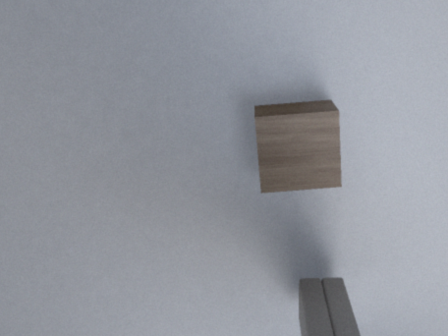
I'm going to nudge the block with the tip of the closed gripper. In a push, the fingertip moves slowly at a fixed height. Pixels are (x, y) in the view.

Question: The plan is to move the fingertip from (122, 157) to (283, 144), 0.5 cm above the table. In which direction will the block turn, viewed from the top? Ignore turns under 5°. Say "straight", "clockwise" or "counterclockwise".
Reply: straight
